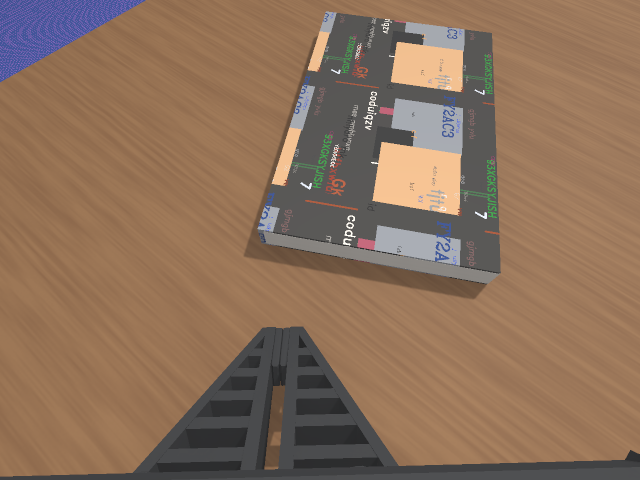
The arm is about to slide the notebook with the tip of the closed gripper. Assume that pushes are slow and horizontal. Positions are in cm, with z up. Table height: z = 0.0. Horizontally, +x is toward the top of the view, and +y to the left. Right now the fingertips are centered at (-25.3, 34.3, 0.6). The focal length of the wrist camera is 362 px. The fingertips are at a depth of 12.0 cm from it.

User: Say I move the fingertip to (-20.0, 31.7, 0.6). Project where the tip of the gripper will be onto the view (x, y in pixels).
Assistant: (354, 202)

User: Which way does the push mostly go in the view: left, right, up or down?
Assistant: up

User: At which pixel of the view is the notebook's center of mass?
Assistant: (392, 124)

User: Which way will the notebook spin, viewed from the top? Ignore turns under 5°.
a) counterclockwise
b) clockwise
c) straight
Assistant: c
